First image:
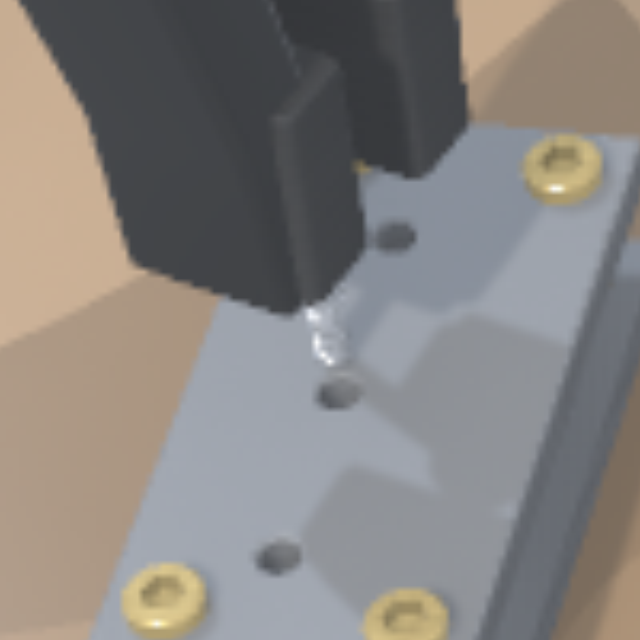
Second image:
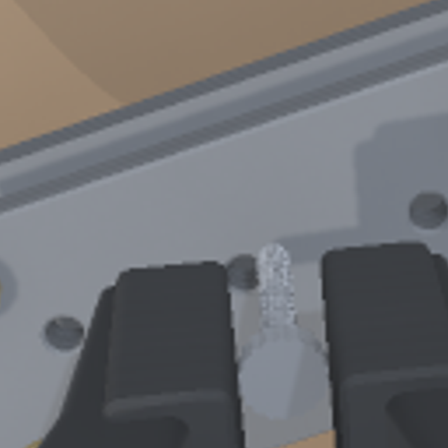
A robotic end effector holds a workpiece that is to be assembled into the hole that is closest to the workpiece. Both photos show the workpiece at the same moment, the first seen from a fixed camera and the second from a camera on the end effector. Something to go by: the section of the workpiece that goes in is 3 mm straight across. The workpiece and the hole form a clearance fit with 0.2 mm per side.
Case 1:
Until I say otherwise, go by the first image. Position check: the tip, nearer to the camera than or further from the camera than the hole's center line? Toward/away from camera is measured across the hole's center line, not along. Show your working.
The first image: tip at (333, 353), hole at (338, 391)
The second image: tip at (273, 258), hole at (245, 275)
Let g be the gap along the axis, d the offset away from the first image's camera, and s the offset to the right in the first image
s ≈ 0.3 mm
In the first image it looks 3.2 mm out along the axis: 0.68 g + 0.74 d = 3.2
In the second image it looks -1.6 mm out along the axis: 0.44 g - 0.69 d + 0.58 s = -1.6
Solving: g = 1.1 mm, d = 3.3 mm
Final answer: Further
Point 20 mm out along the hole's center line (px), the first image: (300, 226)
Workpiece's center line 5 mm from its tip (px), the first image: (326, 310)
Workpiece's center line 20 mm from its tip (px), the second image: (283, 368)
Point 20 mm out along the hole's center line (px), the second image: (236, 387)
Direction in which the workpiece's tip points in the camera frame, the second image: [-0.10, -0.35, 0.93]
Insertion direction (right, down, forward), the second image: [-0.04, -0.35, 0.93]
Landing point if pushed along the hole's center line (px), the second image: (273, 253)
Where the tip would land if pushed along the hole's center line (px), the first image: (335, 361)

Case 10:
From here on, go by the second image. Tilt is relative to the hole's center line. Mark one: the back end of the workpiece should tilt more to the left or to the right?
left

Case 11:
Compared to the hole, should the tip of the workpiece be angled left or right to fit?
Right.
